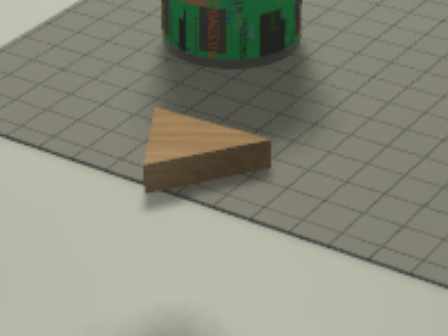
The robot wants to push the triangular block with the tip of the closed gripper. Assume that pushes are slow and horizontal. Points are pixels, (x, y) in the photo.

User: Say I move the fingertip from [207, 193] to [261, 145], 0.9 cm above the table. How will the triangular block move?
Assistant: It slides, and turns counterclockwise by about 25° (seen from above).
